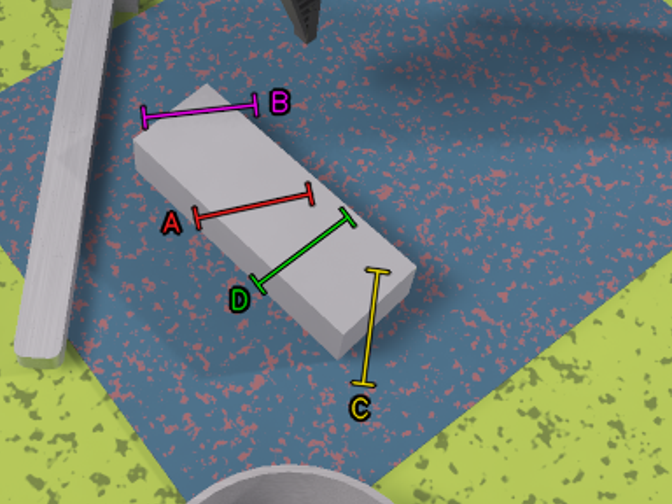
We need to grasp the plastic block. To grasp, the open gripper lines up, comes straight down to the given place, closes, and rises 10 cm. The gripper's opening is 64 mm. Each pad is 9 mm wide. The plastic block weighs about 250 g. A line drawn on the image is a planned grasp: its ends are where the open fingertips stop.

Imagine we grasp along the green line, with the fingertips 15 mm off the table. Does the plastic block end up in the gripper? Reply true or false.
true
